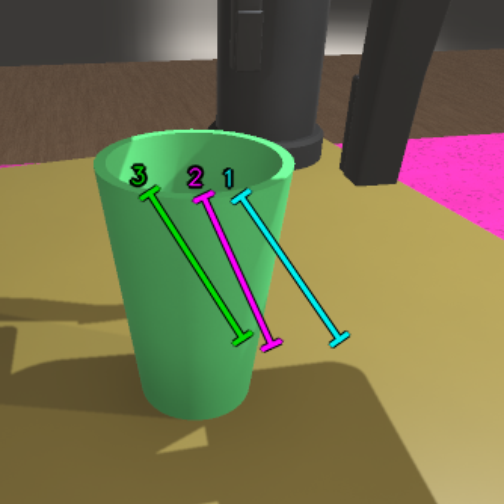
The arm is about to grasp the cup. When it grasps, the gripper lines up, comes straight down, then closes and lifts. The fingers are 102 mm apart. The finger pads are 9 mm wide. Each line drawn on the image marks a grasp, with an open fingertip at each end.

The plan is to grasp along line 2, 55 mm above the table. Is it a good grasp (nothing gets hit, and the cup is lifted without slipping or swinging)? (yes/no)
yes
